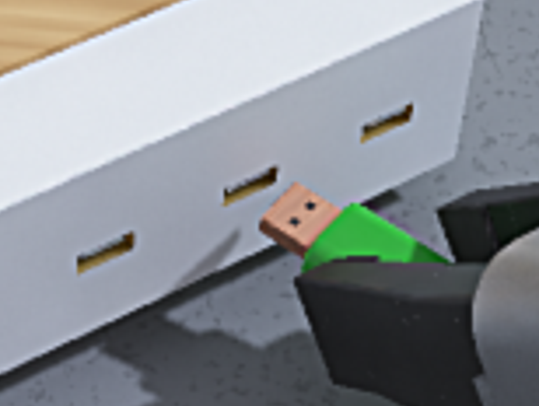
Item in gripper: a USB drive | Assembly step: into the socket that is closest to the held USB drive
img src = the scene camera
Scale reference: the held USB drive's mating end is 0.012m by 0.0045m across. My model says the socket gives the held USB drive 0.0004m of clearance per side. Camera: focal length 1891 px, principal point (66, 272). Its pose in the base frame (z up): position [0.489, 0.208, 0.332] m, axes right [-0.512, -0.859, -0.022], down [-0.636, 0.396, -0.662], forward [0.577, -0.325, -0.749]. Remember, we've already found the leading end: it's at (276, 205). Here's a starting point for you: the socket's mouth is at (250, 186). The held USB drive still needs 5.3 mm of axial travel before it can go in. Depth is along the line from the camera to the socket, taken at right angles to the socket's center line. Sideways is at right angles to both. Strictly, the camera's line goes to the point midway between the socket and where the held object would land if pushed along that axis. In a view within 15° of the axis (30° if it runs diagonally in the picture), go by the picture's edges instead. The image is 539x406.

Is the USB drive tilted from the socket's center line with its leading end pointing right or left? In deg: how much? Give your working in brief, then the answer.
Leading end at (276, 205)
10 mm back along its center line: (318, 232)
If it were straight, that would be at (306, 237)
The difference has a component of 12.7 px right
At about 5.21 px/mm, that's 12.7 / 5.21 = 2.4 mm
Its rear end leans asin(2.4 / 10) = 14° that way, so its leading end points left
Final answer: left, 14 deg

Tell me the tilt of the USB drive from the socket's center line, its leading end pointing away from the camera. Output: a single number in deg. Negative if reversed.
-16

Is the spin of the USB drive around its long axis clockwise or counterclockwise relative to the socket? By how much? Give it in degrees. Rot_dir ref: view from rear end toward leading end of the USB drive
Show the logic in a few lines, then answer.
Across its leading end, its midline runs from (259, 223) to (294, 187)
Matched to the socket, that would run from (259, 223) to (294, 187)
So it's rolled about 0°
Final answer: 0 deg

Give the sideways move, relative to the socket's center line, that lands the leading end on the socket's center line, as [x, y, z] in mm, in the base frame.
[0.0, 2.7, 2.4]

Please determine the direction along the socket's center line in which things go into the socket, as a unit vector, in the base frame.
[1.00, 0.00, 0.00]

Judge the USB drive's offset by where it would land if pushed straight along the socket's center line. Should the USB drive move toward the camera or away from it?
toward

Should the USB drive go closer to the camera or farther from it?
Closer

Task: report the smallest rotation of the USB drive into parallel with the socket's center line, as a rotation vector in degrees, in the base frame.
[0, 6, -20]

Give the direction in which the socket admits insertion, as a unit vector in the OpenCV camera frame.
[-0.51, -0.64, 0.58]

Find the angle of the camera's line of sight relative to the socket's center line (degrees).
56 deg

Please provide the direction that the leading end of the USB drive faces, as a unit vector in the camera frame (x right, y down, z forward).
[-0.78, -0.53, 0.35]

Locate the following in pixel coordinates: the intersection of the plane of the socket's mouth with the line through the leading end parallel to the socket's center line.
(261, 189)

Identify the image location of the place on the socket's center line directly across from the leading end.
(266, 202)

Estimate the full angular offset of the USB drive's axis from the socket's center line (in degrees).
21 deg
